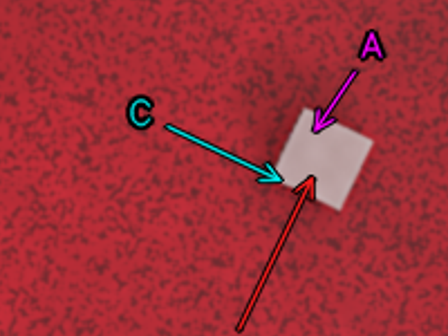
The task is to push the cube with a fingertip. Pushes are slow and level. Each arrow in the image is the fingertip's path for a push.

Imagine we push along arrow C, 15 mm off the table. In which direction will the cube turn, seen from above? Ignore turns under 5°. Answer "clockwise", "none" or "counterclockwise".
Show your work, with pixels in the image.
The push goes from [167, 126] to [279, 180].
In the image, it goes mostly right.
The center of mass is at [319, 159].
The push's line passes below the center of mass.
Pushing right, below the center of mass, turns it counterclockwise.
Answer: counterclockwise
